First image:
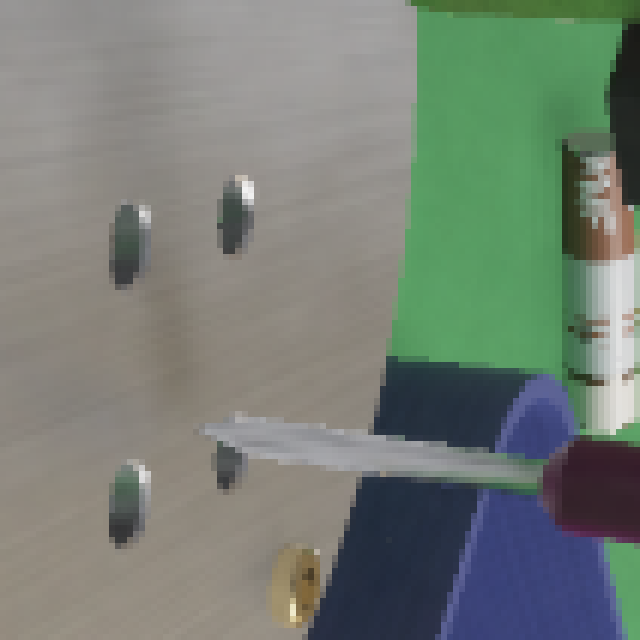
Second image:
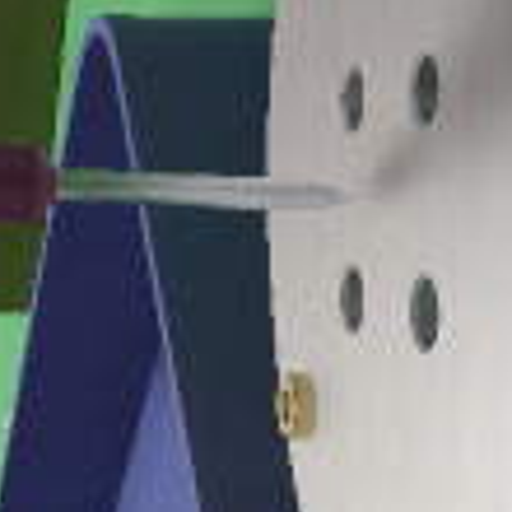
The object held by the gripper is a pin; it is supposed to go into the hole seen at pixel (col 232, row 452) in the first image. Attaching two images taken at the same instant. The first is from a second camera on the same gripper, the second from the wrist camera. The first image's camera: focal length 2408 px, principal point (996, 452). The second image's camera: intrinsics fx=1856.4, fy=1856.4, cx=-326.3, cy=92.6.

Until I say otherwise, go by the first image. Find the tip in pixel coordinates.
(198, 427)

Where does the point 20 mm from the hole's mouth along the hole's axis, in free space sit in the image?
(493, 478)

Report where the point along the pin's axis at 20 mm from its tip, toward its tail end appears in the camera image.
(470, 468)

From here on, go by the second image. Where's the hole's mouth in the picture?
(351, 298)

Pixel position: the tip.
(353, 197)

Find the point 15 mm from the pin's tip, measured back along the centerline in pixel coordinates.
(177, 189)

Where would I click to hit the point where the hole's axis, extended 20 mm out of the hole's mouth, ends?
(123, 293)

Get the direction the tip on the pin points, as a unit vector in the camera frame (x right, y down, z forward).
[1.00, 0.04, -0.09]

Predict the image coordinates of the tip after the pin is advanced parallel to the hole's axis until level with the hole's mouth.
(365, 197)

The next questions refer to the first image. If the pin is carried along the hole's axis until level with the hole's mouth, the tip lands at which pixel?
(183, 426)

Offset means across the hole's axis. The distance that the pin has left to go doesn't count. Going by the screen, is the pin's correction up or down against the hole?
The correction is down on the screen.

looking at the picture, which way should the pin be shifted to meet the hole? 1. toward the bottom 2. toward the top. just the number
1

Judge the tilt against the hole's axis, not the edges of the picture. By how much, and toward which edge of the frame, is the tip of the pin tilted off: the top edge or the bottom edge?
3° toward the top edge

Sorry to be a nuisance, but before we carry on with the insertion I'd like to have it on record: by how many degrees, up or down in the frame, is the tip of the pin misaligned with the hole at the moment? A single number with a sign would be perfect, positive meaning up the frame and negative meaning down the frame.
+3°

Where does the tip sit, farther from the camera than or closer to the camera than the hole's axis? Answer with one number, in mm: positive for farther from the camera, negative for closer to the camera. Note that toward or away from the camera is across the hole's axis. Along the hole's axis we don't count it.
-9.6

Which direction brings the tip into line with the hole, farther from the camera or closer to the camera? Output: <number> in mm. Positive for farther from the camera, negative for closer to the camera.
+9.6

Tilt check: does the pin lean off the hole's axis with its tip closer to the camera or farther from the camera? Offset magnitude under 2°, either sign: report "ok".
ok

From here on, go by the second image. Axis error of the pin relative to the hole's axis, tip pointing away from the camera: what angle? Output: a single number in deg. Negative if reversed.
-2

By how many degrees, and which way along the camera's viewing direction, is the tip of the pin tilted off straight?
2° toward the camera
